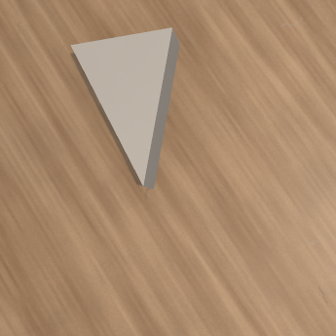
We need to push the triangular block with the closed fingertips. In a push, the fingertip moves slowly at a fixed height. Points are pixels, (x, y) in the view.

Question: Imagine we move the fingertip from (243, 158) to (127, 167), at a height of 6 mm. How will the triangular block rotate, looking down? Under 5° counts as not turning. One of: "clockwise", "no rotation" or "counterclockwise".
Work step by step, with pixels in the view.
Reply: In the view, it goes mostly left.
The center of mass is at (134, 90).
The push's line passes below the center of mass.
Pushing left, below the center of mass, turns it clockwise.
Answer: clockwise
